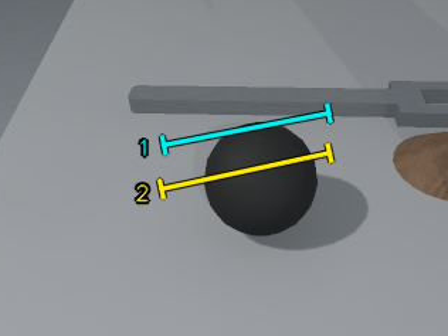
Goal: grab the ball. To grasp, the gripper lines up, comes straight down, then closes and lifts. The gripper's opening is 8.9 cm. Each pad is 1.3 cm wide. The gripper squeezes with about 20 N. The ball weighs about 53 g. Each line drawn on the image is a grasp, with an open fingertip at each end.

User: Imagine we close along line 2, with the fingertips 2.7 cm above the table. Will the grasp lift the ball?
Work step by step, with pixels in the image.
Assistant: Open fingertips: (161, 188) and (329, 152)
Way in: clear.
The fingers overlap it by 2.8 cm from their tips.
Width at the pads: 5.5 cm
Once gripped, the pads press on it head-on.
Weight: about 53 g
Center of mass: (260, 179), 1.0 cm horizontally from the middle of where it's gripped
The pads can hold that.
Answer: Yes.
